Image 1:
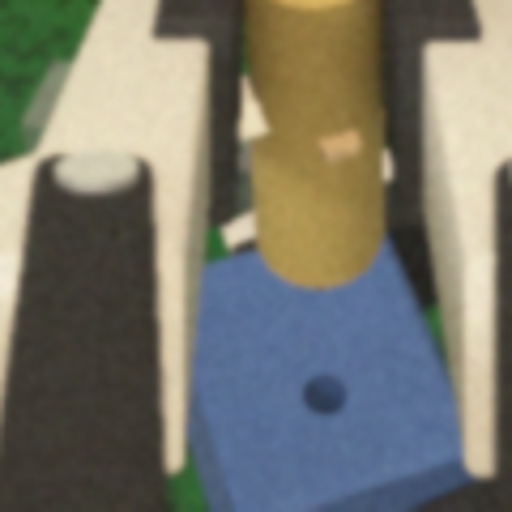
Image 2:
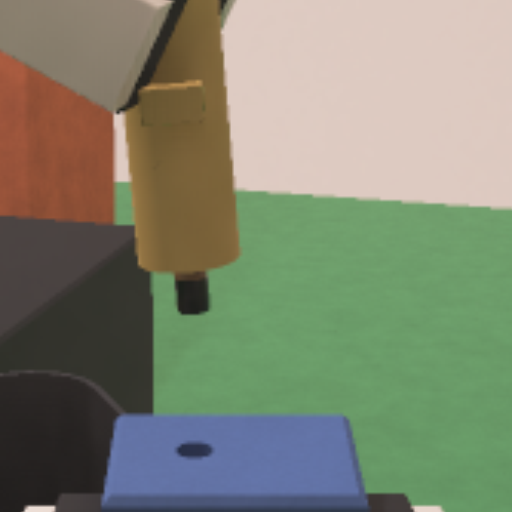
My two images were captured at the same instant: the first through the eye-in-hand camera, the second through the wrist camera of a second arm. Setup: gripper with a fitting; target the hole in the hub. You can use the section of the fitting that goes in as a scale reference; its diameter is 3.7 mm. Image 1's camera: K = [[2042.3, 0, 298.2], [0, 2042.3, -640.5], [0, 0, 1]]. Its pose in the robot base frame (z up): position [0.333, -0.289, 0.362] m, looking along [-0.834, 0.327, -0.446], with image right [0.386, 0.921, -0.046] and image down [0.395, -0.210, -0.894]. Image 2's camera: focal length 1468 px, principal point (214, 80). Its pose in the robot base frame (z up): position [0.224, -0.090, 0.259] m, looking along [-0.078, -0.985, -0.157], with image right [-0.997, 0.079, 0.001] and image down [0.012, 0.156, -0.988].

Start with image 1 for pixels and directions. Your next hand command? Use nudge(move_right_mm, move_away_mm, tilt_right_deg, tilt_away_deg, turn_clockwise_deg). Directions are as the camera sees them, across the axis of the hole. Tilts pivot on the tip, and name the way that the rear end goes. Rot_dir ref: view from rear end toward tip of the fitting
nudge(0.0, 0.0, 0, 5, 0)
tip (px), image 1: (320, 271)
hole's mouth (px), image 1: (325, 394)
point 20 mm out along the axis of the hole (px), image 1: (319, 241)
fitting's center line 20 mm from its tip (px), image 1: (316, 122)
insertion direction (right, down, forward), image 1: [0.03, 0.90, 0.44]
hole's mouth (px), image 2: (194, 450)
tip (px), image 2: (193, 309)
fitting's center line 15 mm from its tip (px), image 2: (181, 175)
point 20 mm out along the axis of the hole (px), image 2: (194, 276)
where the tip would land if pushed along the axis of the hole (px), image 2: (194, 450)
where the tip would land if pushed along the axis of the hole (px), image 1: (325, 394)
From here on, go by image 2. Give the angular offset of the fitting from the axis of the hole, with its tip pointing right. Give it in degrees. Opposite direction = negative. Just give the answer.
5
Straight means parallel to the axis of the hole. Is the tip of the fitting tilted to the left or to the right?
The tip is tilted to the right.
